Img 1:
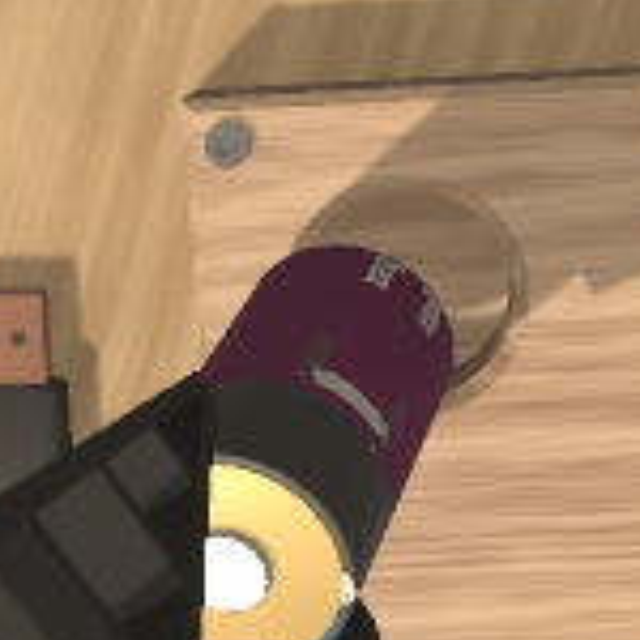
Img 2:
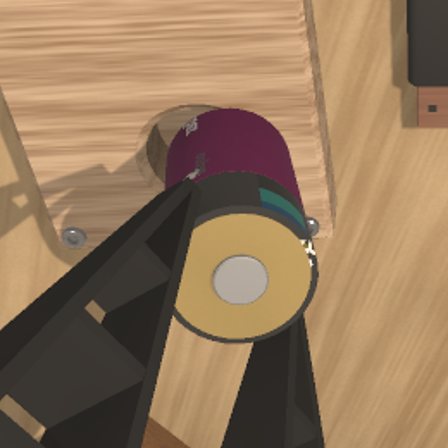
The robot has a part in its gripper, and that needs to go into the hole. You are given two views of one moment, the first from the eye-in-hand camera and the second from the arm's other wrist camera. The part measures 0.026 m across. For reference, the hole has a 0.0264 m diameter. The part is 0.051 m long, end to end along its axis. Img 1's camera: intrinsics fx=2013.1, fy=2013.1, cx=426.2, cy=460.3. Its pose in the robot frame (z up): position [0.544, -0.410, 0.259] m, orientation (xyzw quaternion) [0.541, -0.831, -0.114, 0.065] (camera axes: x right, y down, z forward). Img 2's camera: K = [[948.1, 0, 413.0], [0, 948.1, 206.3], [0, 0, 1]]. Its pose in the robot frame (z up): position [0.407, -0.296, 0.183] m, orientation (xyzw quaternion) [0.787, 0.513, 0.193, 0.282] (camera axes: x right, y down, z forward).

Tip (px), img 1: (349,342)
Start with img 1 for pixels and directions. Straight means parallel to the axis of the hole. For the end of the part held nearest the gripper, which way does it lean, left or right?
left
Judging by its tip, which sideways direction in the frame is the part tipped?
Right
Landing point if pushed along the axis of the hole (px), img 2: (233,146)
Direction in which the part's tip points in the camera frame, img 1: [0.21, -0.49, 0.84]
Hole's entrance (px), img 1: (406,298)
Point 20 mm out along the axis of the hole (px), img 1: (401,330)
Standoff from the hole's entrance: 0.0069 m
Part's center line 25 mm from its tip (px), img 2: (234,215)
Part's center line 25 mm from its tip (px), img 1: (294,444)
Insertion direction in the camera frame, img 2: [-0.01, -0.64, 0.77]
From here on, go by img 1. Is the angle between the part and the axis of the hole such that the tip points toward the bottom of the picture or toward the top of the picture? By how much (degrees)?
15° up
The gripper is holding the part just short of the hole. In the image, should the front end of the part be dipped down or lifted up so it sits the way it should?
down
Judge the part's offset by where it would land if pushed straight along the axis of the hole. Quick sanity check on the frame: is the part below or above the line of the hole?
Below
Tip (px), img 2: (229,165)
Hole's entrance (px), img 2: (205,161)
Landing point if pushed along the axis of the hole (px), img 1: (352,331)
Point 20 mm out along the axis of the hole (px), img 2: (190,220)
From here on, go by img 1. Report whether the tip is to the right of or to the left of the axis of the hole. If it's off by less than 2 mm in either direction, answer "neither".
Left
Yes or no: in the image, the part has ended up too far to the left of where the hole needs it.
Yes
